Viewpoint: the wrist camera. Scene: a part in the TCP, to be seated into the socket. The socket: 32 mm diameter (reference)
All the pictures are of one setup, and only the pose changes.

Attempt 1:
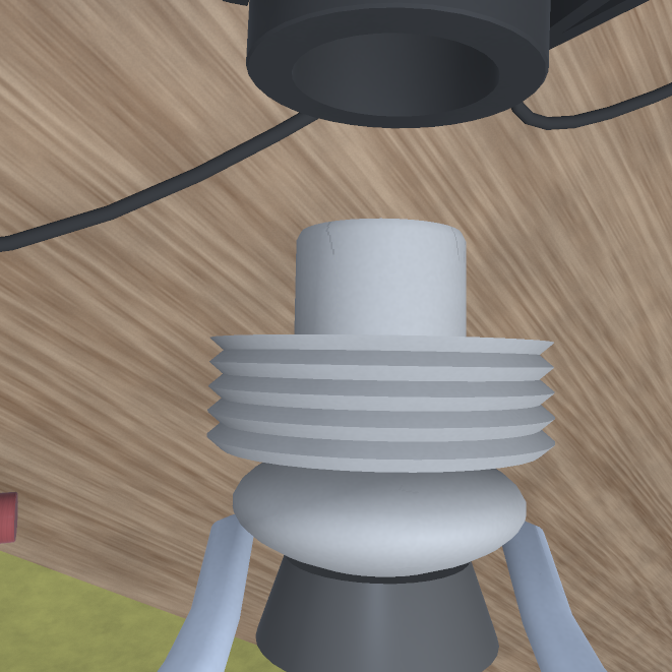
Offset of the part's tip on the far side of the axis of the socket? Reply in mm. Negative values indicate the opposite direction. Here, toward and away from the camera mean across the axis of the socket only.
14.6
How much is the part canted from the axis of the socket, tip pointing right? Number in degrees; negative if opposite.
-2
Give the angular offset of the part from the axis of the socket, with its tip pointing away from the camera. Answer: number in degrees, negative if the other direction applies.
1
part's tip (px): (380, 235)
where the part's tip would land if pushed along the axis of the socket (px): (385, 113)

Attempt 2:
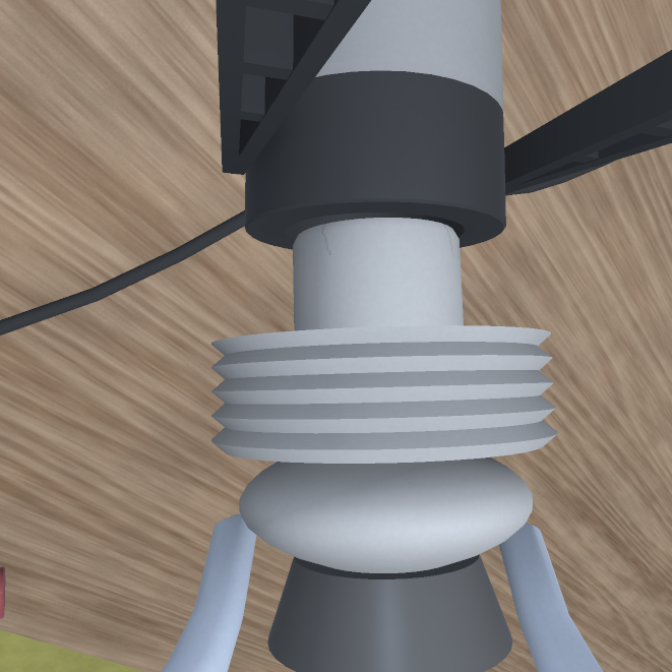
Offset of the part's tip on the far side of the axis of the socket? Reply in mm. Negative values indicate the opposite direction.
0.2
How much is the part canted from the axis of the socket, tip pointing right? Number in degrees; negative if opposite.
-2
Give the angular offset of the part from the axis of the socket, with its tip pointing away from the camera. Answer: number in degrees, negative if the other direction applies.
1
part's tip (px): (375, 237)
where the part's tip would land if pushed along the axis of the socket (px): (375, 233)

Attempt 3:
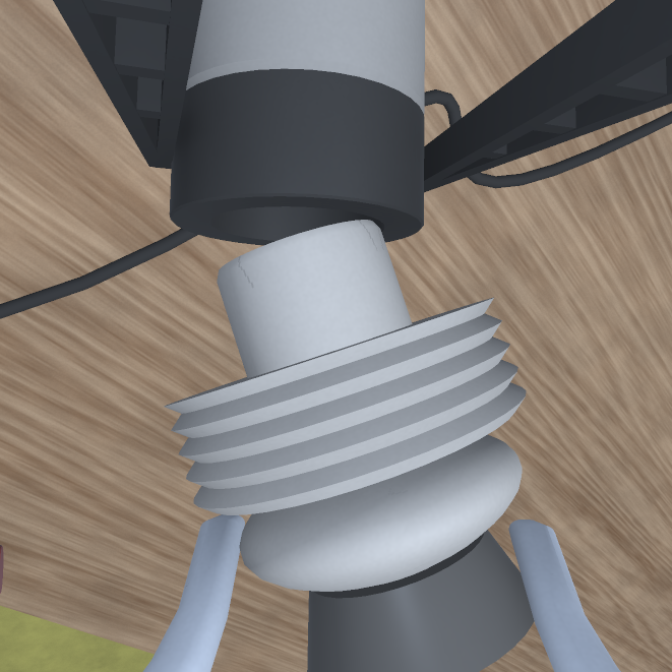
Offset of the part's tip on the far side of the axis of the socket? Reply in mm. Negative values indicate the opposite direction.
-6.5
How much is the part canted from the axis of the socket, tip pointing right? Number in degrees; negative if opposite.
-19
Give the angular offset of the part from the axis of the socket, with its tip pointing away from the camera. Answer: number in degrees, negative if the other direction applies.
0
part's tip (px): (296, 248)
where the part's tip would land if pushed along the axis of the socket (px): (297, 219)

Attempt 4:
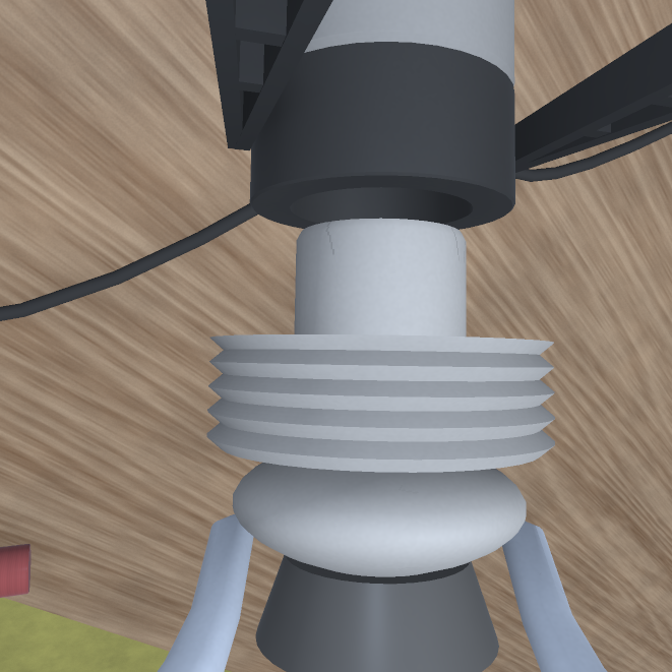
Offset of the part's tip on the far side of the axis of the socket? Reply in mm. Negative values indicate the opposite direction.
0.0
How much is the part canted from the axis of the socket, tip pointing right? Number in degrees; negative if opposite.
0
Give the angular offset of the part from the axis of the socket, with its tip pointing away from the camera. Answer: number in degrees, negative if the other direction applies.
0
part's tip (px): (380, 235)
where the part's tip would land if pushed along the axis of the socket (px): (380, 211)
